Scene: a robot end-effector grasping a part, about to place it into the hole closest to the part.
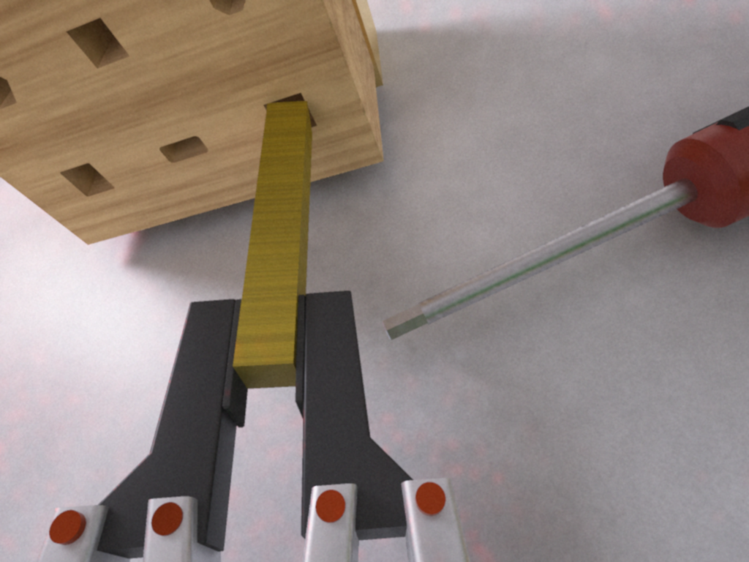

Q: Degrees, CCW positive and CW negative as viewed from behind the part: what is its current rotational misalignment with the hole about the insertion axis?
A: -16°
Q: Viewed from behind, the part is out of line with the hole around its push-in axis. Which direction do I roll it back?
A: Counterclockwise
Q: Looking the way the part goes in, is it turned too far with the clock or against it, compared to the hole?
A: With it
